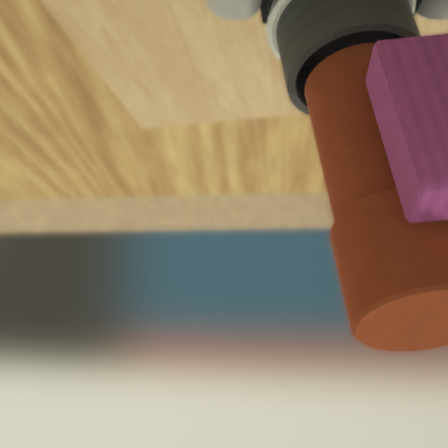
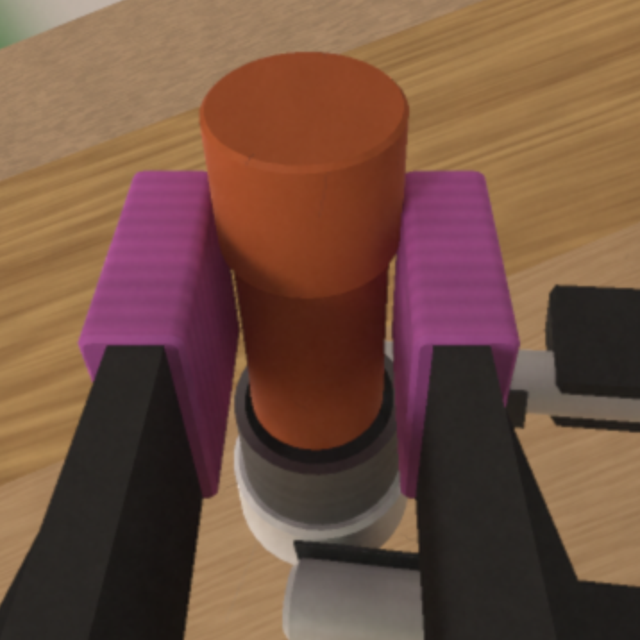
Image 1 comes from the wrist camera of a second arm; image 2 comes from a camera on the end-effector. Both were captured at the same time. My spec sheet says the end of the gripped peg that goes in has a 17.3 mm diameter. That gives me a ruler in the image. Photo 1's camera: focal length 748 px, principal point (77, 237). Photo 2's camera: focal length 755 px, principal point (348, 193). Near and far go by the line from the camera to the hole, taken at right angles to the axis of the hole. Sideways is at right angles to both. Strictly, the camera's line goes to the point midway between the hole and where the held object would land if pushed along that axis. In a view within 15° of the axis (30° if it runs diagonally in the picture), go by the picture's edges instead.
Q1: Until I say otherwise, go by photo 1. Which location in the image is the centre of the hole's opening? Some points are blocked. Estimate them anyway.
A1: (355, 75)
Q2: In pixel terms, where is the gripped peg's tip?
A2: (356, 81)
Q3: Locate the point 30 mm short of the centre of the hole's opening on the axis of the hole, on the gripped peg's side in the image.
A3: (395, 221)
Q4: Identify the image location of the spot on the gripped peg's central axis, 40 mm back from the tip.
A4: (415, 287)
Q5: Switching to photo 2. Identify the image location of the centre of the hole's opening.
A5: (319, 395)
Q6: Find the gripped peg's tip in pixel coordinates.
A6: (317, 389)
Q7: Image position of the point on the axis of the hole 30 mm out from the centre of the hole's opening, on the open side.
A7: (309, 233)
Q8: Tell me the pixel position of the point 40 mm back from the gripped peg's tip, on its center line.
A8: (306, 150)
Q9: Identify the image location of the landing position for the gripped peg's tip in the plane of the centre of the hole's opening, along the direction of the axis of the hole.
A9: (317, 395)
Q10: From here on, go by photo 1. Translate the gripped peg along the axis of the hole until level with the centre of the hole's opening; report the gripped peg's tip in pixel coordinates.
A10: (355, 76)
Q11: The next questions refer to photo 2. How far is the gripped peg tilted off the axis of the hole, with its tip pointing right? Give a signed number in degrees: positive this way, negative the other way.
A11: -1
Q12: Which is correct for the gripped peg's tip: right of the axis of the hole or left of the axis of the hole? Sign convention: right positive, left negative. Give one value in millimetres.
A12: -0.2
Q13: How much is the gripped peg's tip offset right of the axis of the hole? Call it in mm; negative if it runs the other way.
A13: -0.2
